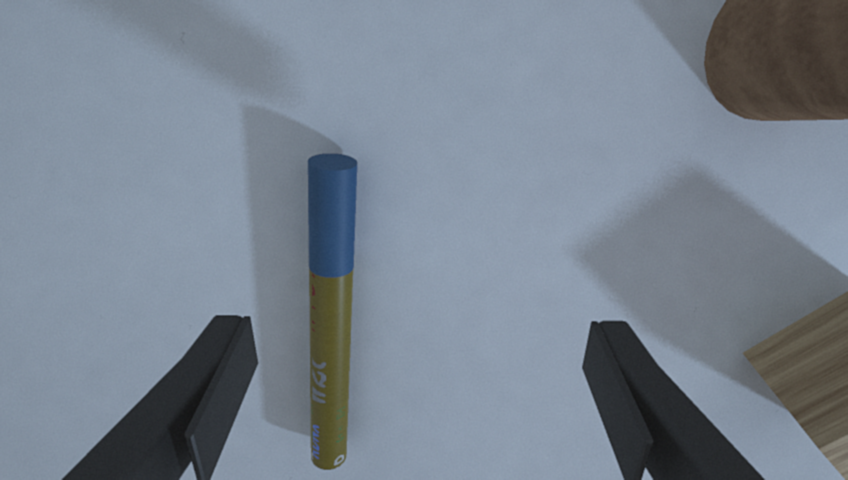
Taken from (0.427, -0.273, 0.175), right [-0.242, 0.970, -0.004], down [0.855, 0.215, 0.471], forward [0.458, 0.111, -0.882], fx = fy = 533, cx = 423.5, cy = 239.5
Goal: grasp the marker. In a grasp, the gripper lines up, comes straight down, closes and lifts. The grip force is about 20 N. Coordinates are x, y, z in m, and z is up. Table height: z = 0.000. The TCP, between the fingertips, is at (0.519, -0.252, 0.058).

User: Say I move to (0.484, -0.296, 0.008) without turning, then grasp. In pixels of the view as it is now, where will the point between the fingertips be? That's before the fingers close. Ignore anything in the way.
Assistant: (314, 129)

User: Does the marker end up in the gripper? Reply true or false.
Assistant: false
